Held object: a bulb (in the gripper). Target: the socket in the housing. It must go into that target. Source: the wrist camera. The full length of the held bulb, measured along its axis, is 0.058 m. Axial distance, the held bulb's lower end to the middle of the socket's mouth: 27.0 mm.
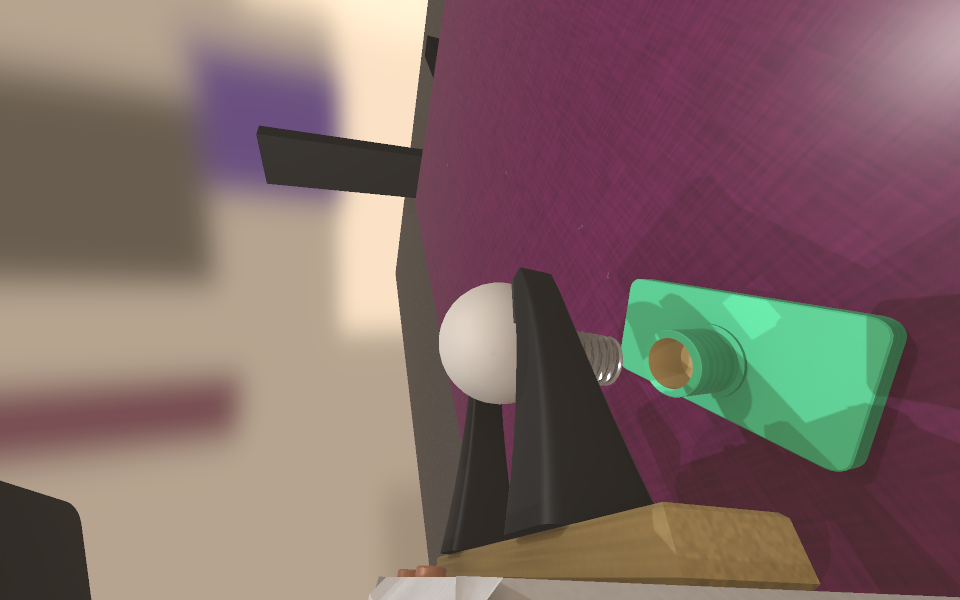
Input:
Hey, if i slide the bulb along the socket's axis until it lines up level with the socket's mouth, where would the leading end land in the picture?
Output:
[668, 356]
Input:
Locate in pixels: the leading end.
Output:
[608, 361]
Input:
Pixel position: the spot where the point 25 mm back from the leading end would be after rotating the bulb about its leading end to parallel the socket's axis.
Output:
[544, 366]
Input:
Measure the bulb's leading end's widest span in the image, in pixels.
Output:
45 px
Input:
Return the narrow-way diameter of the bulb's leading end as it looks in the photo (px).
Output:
27 px
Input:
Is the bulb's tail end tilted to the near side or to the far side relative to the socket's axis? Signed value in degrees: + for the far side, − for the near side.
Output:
6.3
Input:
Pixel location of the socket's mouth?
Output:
[669, 363]
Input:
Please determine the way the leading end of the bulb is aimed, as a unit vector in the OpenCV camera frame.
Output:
[0.97, 0.18, 0.18]
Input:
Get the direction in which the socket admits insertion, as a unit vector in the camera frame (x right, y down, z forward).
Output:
[0.94, -0.01, 0.33]
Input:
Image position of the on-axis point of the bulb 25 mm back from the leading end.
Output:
[539, 349]
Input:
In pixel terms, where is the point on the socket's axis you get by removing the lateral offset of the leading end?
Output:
[609, 368]
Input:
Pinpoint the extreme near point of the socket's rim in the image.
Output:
[692, 361]
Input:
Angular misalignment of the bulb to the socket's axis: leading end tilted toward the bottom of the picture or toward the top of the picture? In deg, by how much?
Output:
Down, 12.7°
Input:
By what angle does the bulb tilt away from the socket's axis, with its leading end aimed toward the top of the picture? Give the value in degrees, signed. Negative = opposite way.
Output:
-12.7
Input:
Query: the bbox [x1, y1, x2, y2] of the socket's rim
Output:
[648, 338, 692, 389]
